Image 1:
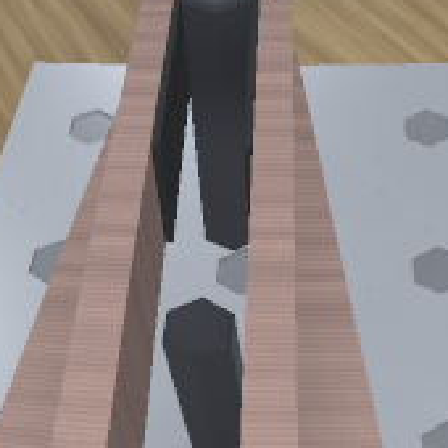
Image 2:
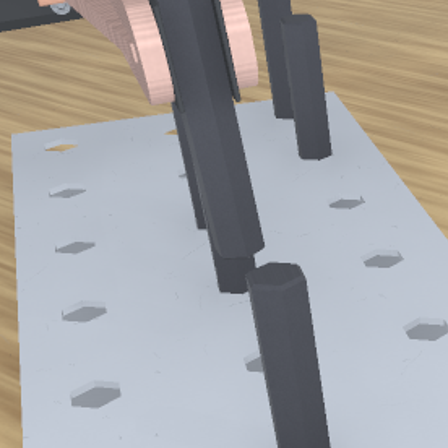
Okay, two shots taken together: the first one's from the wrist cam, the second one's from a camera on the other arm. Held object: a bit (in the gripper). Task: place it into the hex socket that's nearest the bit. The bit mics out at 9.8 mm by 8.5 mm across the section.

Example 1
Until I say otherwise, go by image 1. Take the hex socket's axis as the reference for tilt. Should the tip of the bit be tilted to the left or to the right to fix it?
The tip should be tilted to the right.

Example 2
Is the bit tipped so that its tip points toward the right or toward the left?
Its tip points toward the left.

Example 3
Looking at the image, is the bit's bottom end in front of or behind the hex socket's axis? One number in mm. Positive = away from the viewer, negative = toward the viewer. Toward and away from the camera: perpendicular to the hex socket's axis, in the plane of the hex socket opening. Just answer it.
-7.1

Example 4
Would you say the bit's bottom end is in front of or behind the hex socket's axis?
in front

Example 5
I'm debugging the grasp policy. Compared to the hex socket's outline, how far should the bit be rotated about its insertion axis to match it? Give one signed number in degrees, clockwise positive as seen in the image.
7°

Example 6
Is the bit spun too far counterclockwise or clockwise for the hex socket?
Counterclockwise
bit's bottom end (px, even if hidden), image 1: (233, 228)
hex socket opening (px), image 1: (243, 271)
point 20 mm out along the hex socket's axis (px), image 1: (232, 196)
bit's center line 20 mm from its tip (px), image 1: (226, 138)
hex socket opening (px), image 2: (268, 360)
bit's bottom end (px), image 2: (240, 250)
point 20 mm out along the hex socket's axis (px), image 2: (251, 267)
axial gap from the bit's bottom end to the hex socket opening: 20.5 mm
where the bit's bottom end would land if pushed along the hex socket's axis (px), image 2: (258, 343)
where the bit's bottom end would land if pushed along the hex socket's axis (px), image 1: (244, 304)
